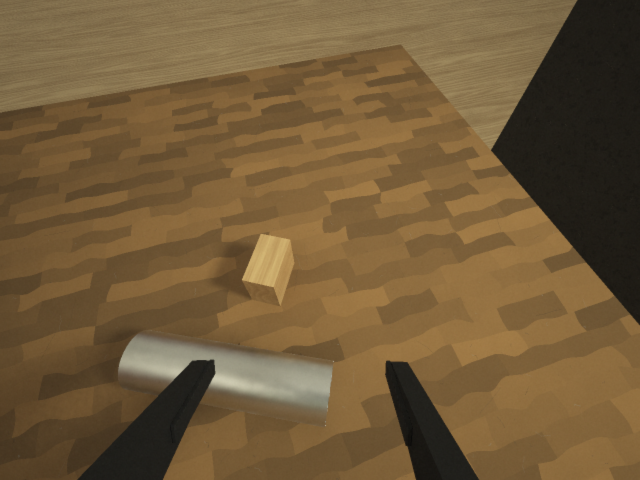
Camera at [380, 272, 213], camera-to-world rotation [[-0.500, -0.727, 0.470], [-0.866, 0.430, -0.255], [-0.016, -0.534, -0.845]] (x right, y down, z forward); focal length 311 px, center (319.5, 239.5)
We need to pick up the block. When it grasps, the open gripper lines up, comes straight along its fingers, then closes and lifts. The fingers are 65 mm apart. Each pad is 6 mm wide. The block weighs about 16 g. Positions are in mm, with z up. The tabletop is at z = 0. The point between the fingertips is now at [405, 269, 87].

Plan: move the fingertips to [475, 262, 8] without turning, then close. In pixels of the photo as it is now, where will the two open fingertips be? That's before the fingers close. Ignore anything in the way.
[225, 290] and [316, 290]

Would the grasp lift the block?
Yes.
